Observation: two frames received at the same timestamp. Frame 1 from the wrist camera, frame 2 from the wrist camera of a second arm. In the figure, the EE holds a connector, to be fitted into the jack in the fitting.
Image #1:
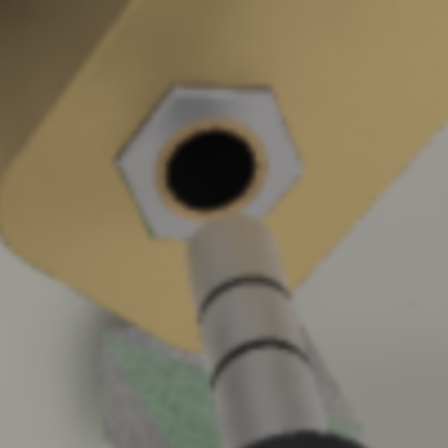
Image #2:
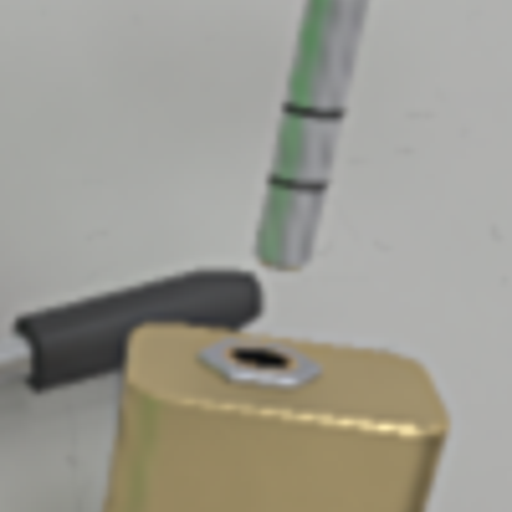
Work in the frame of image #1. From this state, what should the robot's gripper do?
It's lined up and straight, so push it straight in.
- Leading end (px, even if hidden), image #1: (228, 247)
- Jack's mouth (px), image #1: (210, 170)
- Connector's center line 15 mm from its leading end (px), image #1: (258, 367)
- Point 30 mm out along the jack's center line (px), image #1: (266, 403)
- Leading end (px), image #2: (280, 265)
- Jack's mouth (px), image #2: (260, 358)
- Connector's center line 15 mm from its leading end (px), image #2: (309, 127)
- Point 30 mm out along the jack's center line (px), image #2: (318, 88)
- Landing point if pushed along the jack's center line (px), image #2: (260, 358)
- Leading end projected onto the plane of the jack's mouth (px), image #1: (210, 170)
